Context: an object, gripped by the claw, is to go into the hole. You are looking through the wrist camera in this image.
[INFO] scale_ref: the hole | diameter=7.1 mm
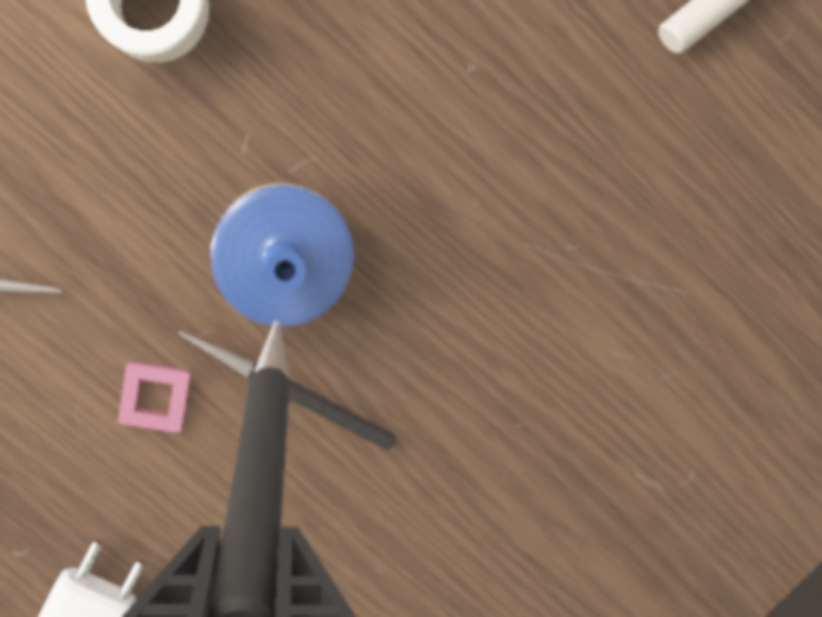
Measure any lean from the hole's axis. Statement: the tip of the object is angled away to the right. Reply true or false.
true
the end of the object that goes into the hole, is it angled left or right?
right
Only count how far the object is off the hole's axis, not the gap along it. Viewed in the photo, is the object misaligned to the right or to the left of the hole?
Left
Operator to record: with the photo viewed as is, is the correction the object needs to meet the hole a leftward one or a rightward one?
Rightward
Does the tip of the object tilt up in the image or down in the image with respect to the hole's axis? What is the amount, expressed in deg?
up, 8.3 degrees
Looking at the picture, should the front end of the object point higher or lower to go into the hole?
lower
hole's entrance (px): [285, 270]
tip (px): [277, 323]
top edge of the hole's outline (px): [285, 259]
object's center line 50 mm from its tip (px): [264, 430]
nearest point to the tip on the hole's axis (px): [295, 327]
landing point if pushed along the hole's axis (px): [272, 267]
